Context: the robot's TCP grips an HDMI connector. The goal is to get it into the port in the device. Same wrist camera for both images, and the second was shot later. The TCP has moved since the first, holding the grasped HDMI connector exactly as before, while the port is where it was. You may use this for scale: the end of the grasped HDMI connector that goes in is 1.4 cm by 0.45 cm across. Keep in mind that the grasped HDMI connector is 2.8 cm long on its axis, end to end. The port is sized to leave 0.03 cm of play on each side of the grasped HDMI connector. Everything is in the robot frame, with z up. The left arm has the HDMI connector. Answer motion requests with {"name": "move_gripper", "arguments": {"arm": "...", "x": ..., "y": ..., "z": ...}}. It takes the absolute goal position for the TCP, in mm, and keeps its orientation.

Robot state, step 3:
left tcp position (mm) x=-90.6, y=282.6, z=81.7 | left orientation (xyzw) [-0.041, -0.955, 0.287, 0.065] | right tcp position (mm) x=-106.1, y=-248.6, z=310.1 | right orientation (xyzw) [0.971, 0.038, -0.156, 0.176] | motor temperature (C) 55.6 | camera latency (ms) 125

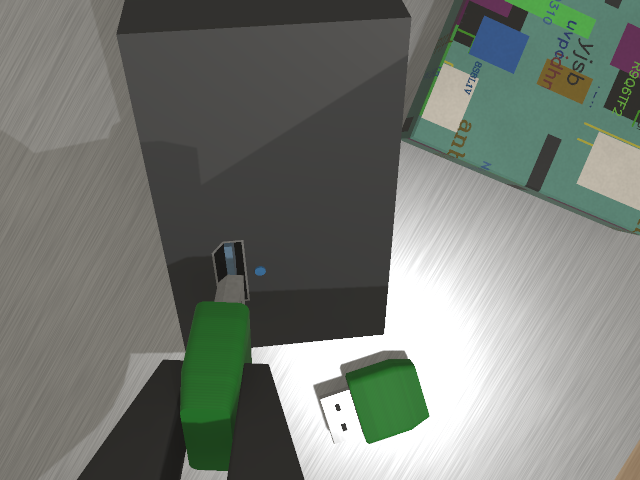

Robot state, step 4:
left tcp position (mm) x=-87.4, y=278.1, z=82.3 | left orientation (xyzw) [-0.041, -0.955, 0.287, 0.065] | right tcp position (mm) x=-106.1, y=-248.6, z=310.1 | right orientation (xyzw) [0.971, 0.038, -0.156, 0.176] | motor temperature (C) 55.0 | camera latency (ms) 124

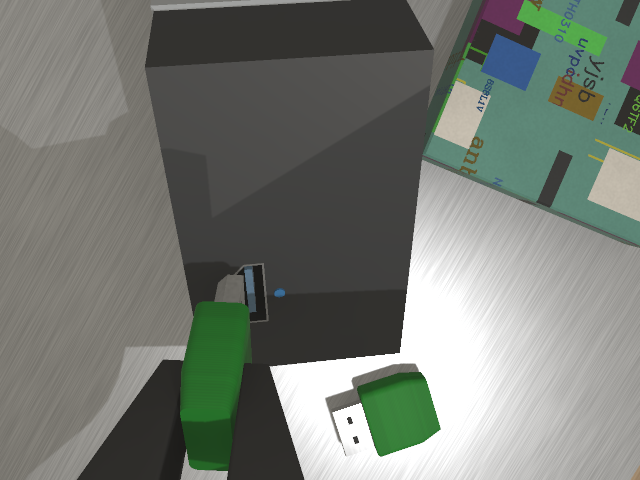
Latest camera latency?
124 ms

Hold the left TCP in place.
{"name": "move_gripper", "arguments": {"arm": "left", "x": -87.4, "y": 278.1, "z": 82.3}}

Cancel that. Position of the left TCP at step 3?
x=-90.6, y=282.6, z=81.7
